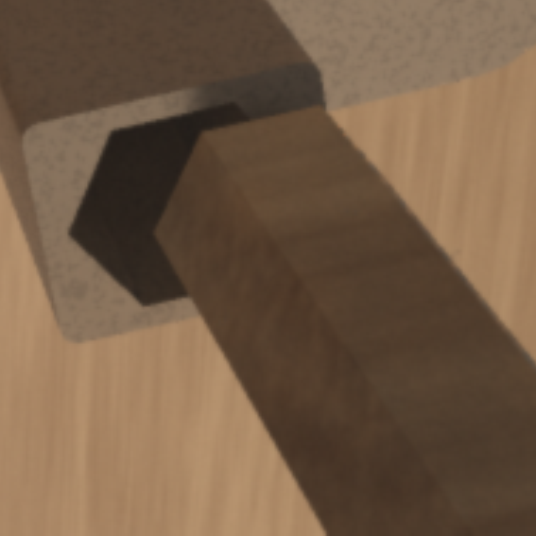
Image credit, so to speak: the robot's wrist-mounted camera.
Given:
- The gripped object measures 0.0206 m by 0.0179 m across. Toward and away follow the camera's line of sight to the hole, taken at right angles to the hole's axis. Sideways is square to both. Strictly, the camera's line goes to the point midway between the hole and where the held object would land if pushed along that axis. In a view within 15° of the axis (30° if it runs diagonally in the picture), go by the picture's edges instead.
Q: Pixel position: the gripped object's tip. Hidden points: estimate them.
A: (265, 199)
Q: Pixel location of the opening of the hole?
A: (187, 206)
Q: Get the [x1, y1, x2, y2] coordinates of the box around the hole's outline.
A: [72, 105, 303, 303]
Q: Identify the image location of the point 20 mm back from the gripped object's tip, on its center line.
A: (361, 338)
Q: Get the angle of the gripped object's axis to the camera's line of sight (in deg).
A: 38
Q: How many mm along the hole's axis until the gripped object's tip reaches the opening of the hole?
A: 2.6 mm
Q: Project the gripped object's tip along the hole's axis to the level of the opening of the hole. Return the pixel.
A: (256, 183)
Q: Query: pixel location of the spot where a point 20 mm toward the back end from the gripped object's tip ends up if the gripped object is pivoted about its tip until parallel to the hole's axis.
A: (349, 337)
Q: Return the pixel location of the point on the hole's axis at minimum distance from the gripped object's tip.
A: (196, 222)
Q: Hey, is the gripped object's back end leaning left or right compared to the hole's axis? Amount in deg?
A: 2 deg right
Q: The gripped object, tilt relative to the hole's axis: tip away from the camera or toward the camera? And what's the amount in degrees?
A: 2 deg toward
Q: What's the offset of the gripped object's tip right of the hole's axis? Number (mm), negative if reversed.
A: +6.1
